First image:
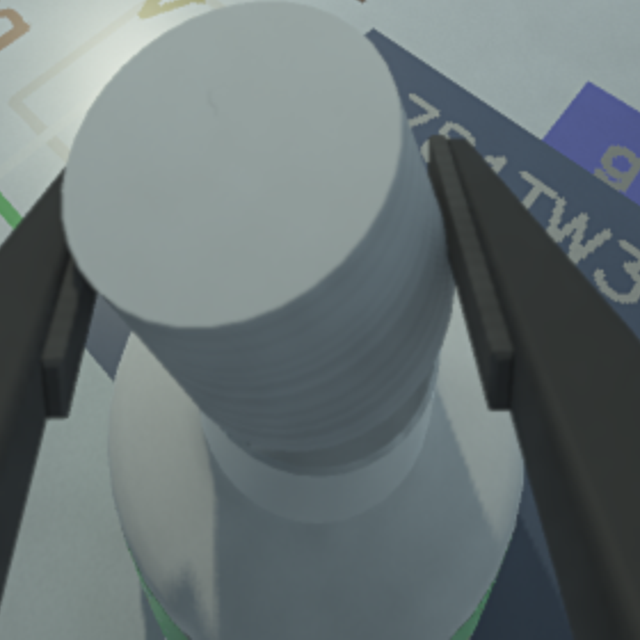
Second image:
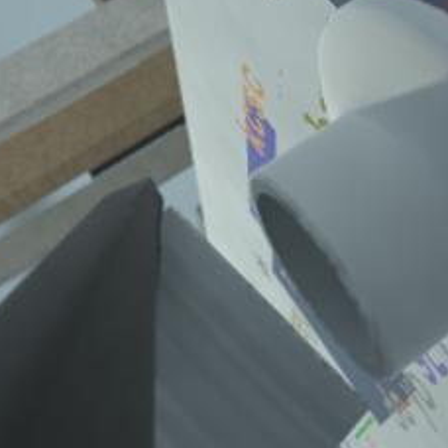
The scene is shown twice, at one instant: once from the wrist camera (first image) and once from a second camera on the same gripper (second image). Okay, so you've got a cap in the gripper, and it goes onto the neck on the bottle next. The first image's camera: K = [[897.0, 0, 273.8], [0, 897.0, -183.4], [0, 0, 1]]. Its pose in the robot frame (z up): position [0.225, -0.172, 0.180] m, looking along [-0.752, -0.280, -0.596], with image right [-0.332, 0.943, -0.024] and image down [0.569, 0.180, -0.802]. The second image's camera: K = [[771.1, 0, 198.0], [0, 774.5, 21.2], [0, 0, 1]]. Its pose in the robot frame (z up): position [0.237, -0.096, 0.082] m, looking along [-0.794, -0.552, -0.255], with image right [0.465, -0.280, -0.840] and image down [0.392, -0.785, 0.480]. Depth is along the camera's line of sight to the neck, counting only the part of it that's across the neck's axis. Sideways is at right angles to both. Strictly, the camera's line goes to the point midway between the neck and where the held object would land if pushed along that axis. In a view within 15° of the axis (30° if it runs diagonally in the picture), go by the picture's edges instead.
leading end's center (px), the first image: (306, 278)
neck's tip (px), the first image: (314, 325)
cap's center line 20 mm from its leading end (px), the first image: (259, 195)
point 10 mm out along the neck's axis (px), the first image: (314, 288)
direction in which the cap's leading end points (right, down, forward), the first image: [0.29, 0.77, 0.57]
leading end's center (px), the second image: (265, 300)
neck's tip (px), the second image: (311, 275)
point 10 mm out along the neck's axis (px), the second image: (252, 317)
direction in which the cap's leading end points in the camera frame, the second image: [0.70, -0.69, 0.18]
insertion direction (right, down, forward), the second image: [0.84, -0.48, 0.26]
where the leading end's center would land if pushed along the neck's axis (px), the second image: (304, 273)
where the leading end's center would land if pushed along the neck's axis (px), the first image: (306, 304)
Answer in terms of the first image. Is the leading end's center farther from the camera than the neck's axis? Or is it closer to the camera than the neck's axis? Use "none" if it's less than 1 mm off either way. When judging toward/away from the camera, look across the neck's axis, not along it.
farther
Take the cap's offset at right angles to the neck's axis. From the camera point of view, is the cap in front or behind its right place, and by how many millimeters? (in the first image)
Behind, 3 mm
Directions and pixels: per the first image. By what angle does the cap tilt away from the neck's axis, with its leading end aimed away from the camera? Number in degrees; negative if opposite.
0.6
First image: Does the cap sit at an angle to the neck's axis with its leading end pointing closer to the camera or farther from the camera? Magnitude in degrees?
0.6° farther
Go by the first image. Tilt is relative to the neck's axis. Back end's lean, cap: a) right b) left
b
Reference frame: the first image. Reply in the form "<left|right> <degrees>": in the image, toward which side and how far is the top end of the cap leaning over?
left 15.4
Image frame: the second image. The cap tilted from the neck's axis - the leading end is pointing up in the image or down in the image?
up
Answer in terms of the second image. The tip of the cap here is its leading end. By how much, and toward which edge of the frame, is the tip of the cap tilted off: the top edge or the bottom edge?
12.6° toward the top edge
